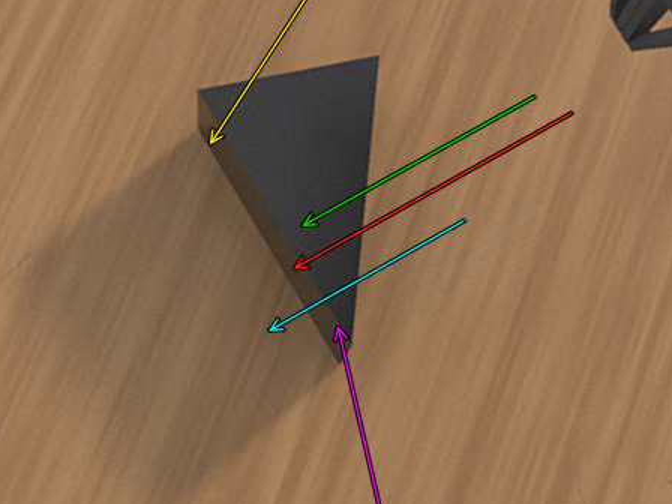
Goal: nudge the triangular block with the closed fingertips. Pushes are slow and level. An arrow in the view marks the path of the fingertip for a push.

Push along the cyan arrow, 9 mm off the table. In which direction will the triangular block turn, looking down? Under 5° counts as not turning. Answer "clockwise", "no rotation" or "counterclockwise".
clockwise
